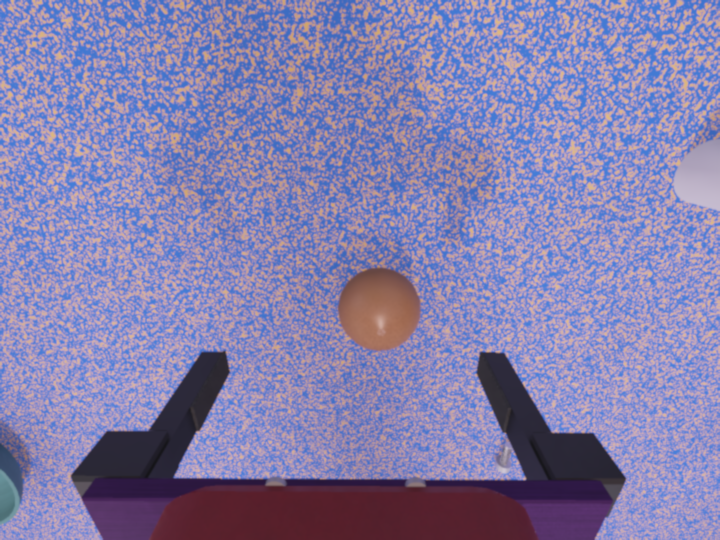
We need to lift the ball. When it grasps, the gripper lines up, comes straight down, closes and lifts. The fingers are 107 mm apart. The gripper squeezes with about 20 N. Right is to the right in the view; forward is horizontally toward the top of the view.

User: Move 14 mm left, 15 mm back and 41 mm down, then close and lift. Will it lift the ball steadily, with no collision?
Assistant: No

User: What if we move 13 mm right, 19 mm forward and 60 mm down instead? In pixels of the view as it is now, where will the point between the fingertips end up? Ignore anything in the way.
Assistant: [378, 265]

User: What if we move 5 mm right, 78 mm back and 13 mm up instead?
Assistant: [363, 508]
